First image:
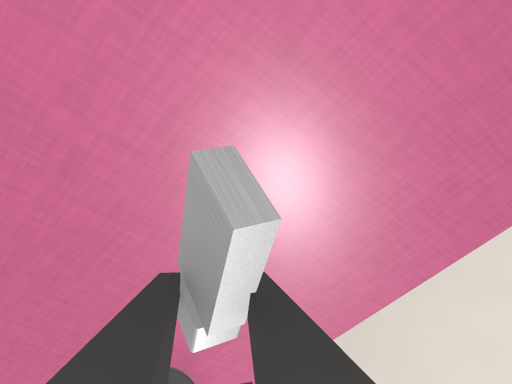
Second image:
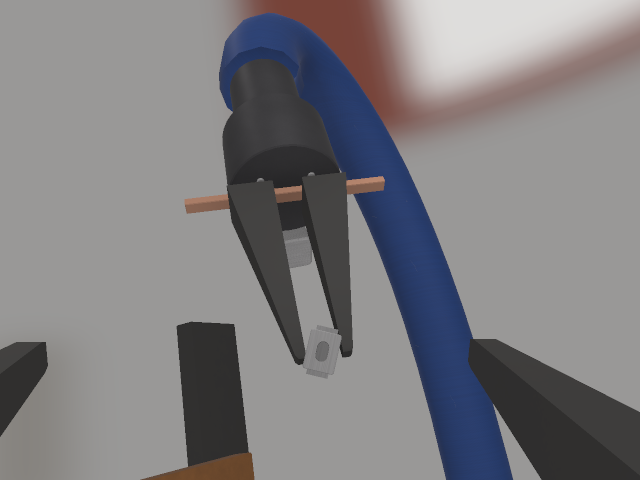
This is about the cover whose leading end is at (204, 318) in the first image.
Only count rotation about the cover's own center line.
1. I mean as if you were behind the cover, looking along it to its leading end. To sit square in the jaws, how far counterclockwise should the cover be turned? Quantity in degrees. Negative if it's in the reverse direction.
-22
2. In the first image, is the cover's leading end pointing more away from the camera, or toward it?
Away
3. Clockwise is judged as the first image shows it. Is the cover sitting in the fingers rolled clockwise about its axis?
No
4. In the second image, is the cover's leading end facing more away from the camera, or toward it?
Toward
